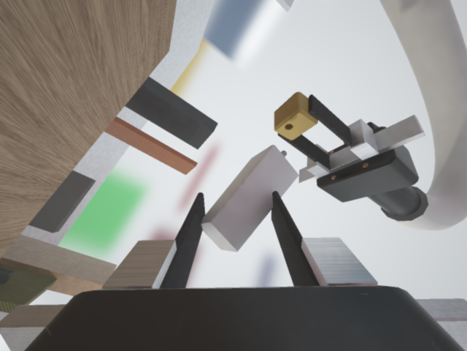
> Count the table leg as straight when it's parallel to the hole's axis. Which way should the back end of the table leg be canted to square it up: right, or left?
It should be canted right.

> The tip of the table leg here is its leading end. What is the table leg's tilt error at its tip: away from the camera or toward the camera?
The tip is off by 20° away from the camera.

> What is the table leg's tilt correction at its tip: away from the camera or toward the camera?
The tip needs 20° toward the camera.

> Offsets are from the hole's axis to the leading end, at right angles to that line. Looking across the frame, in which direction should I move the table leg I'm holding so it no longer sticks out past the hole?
To the right.

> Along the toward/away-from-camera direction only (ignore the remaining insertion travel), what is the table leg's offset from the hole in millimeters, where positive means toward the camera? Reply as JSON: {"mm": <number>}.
{"mm": -11.0}

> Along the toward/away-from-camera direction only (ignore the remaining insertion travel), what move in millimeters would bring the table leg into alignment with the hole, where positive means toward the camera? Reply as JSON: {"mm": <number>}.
{"mm": 11.0}
